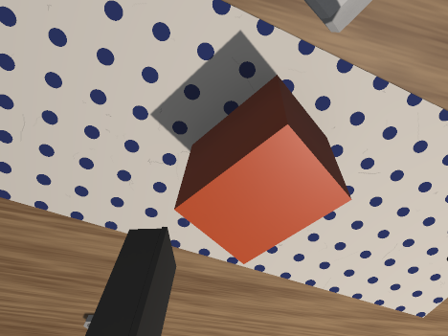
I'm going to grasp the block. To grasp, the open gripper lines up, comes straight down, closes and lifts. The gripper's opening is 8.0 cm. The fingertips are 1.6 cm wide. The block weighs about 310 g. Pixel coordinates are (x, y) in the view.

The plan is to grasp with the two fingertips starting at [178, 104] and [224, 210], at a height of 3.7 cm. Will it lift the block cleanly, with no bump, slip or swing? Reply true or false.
false
